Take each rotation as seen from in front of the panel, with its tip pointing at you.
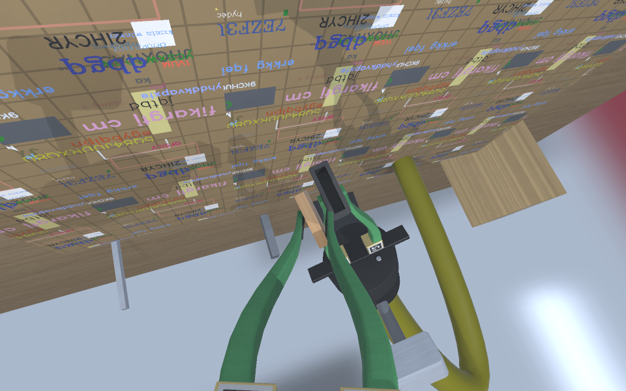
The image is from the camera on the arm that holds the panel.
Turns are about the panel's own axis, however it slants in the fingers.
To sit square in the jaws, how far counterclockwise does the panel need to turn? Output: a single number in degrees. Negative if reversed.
+29

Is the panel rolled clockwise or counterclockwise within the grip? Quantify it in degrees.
Clockwise, 29 deg
